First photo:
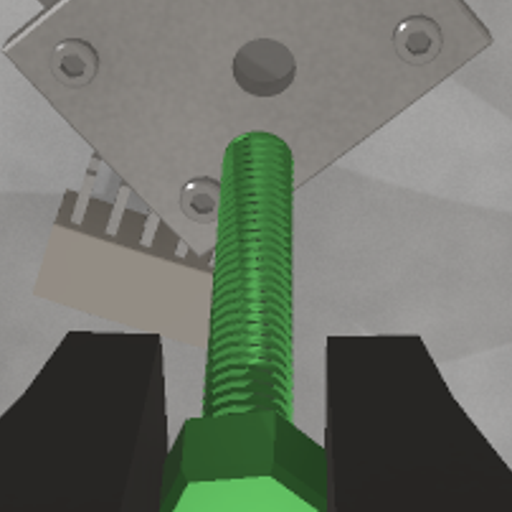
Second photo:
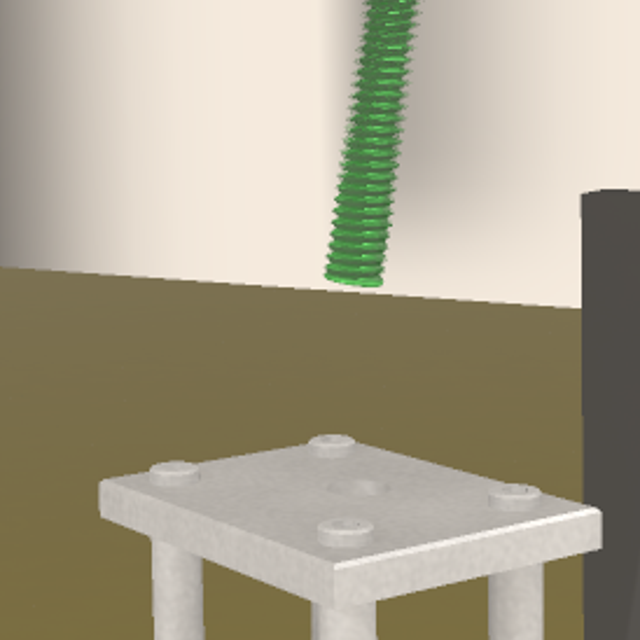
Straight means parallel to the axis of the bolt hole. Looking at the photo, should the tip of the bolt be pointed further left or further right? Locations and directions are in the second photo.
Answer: It should be pointed further right.

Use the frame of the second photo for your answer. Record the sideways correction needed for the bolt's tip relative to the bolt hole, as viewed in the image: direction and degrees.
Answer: Right, 9°
